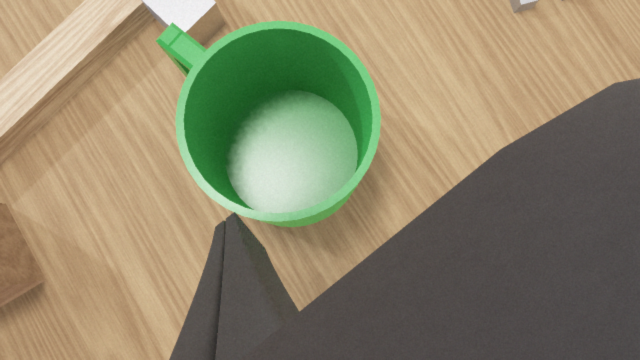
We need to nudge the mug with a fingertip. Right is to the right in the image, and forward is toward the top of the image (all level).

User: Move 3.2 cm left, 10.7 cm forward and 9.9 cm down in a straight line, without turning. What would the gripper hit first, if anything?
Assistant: The mug
